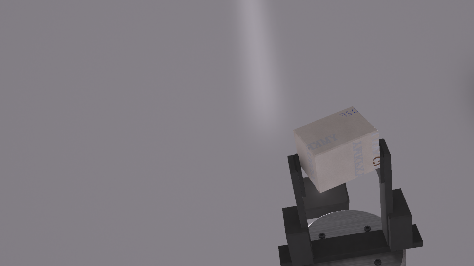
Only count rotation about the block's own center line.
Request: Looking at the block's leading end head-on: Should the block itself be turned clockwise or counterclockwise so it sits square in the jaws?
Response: Clockwise
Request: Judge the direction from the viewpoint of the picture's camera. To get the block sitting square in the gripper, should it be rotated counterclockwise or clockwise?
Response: Clockwise
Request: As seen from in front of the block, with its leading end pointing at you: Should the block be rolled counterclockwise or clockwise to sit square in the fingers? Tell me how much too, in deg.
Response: 18 deg clockwise
